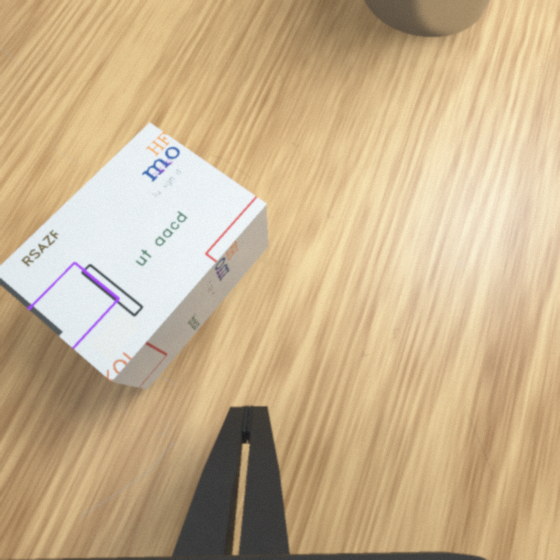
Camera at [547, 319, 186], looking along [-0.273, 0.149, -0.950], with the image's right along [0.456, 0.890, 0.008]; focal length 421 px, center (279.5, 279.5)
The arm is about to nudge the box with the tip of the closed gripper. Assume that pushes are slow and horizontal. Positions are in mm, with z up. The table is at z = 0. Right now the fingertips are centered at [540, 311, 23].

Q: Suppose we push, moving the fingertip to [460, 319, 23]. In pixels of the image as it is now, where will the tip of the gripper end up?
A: [185, 226]

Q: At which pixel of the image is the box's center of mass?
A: [148, 258]

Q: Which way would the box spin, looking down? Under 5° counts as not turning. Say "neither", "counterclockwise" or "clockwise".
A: counterclockwise

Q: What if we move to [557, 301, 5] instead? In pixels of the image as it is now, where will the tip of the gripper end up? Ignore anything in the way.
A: [249, 462]
